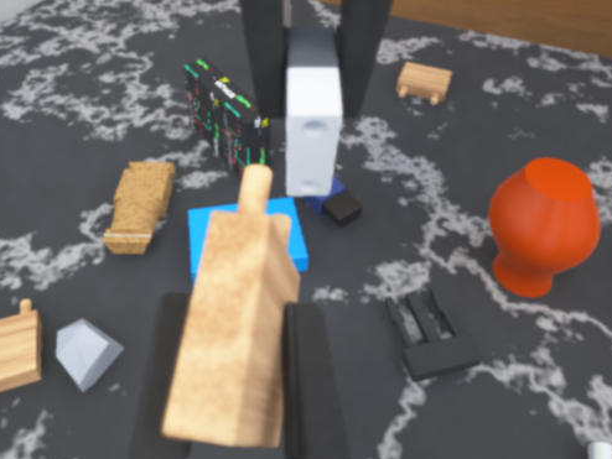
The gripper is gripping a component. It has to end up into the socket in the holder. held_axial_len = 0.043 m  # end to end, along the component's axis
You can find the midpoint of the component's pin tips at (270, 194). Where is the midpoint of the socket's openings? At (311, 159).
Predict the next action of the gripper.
Swing the component's tail end 9° to the right and 6° toward the viewer, pivoting on its leading end. Turn it 9° clockwise, as seen from its tail end. Move the component 8.8 mm to the right and 5.9 mm away from the viewer. Then slide it straight in.

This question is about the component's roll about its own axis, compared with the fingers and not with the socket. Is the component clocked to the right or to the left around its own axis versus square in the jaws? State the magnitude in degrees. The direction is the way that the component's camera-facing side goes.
26° left
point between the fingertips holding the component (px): (241, 302)
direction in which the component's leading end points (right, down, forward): [0.14, -0.85, 0.51]
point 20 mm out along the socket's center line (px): (315, 245)
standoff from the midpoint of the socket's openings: 11.4 mm
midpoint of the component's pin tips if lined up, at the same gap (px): (313, 206)
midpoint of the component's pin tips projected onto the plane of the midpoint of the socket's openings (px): (271, 146)
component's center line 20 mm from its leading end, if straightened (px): (270, 294)
